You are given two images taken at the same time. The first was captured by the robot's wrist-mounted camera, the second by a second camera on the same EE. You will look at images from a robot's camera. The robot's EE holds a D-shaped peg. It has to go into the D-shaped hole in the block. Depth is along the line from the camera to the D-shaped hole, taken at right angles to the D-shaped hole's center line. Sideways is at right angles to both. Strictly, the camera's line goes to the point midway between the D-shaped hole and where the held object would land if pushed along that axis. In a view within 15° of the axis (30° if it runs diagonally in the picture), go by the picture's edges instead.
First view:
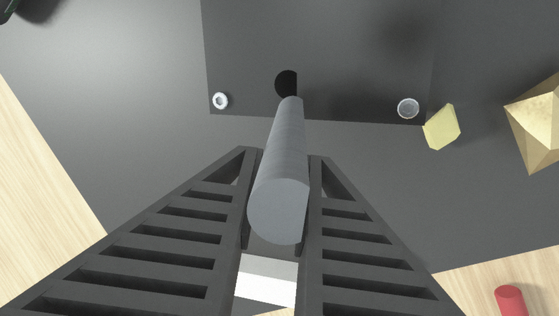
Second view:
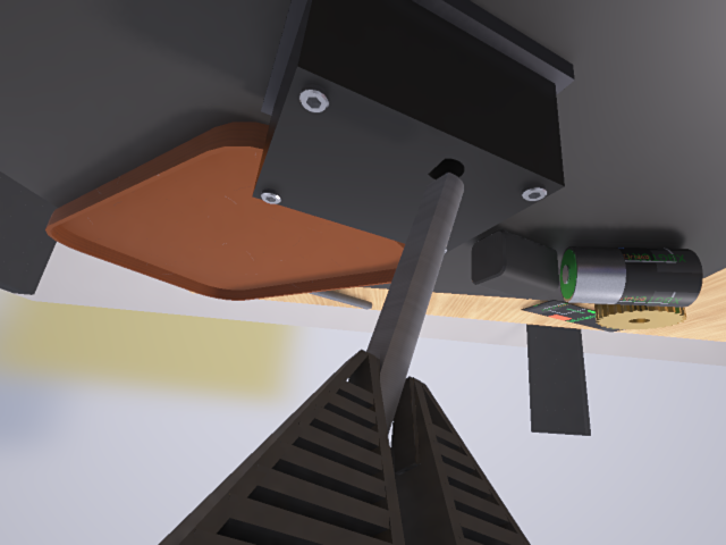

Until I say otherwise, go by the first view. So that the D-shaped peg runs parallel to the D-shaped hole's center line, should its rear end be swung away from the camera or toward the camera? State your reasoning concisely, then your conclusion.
Leading end at [292, 110]
50 mm back along its center line: [288, 165]
If it were straight, that would be at [216, 163]
The difference has a component of 56.8 px toward the camera
At about 4.9 px/mm, that's 56.8 / 4.9 = 11.6 mm
Its rear end leans asin(11.6 / 50) = 13° that way, so its leading end points away from the camera
Answer: away

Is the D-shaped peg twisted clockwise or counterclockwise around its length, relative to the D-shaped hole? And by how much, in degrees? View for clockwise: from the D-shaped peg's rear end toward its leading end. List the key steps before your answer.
Across its leading end, its midline runs from [281, 109] to [304, 112]
Matched to the D-shaped hole, that would run from [281, 110] to [304, 110]
So it's rolled about 8° clockwise
Answer: clockwise, 8 degrees
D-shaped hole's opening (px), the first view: [288, 85]
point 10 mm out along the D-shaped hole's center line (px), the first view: [279, 88]
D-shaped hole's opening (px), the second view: [445, 170]
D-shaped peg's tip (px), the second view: [444, 185]
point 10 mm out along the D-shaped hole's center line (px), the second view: [444, 202]
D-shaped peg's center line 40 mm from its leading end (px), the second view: [394, 335]
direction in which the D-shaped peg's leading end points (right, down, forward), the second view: [0.33, -0.84, 0.43]
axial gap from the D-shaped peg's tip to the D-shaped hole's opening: 10.5 mm
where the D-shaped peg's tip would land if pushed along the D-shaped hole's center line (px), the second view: [446, 150]
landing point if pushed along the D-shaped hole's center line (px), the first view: [301, 104]
